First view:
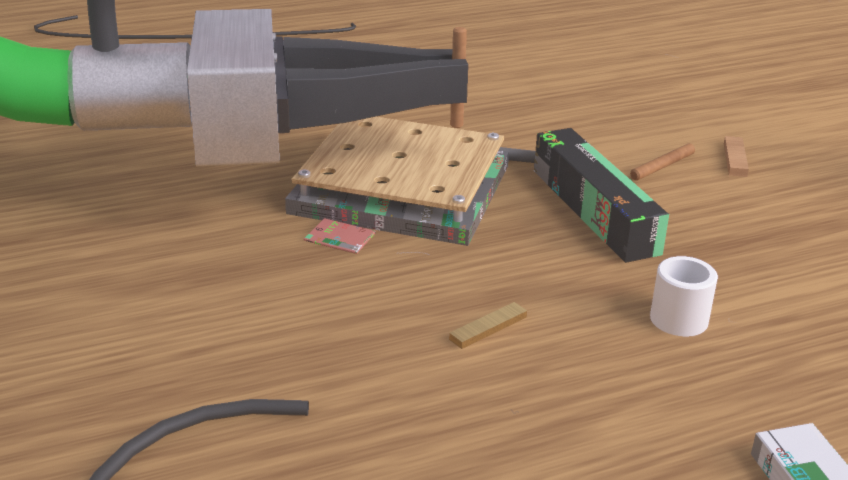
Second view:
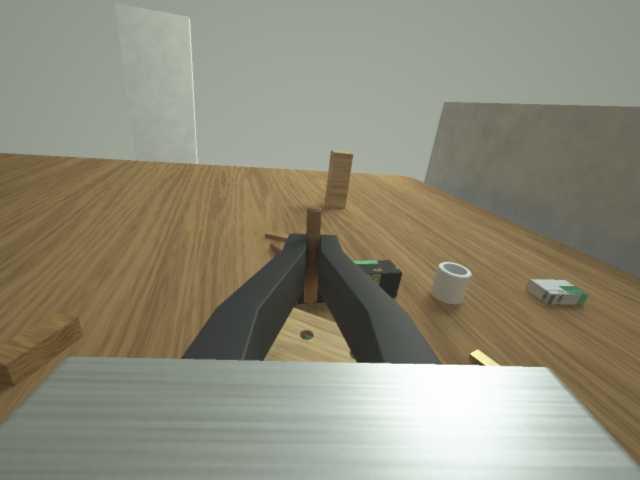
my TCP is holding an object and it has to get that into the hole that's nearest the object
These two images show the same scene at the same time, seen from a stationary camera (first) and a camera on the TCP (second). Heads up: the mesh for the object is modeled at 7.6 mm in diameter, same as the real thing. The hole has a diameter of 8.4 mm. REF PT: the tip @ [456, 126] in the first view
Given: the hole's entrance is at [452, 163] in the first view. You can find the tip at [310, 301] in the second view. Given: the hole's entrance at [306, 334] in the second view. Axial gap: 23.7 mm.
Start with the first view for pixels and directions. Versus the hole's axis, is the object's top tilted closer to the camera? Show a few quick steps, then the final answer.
If it were straight, the object would be seen about 64° from end-on
It's seen about 67° from end-on
Its top leans 67 - 64 = 3° farther from the camera, so its tip points closer to the camera
Answer: no

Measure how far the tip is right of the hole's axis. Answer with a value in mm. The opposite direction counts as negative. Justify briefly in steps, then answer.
Tip at [456, 126], hole at [452, 163]
Gap along the axis ≈ 23.7 mm
Pushed straight in, it lands at [455, 163]
Its miss has a component of 2.6 px right
Scale that way ≈ 1.71 px/mm
Offset = 2.6 / 1.71 = 1.5 mm
Answer: 1.5

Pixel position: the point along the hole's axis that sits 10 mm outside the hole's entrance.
[453, 147]

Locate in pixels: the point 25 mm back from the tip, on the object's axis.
[458, 85]

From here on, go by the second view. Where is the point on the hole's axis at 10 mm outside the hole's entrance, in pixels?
[308, 321]

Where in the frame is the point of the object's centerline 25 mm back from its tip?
[311, 264]

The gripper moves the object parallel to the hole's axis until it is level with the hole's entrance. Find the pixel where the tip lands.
[306, 332]

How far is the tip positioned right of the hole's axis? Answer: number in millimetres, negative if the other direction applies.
-0.2

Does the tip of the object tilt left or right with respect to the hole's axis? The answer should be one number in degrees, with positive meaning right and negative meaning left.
3

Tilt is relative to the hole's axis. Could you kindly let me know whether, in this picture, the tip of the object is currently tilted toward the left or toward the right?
The tip is tilted toward the right.
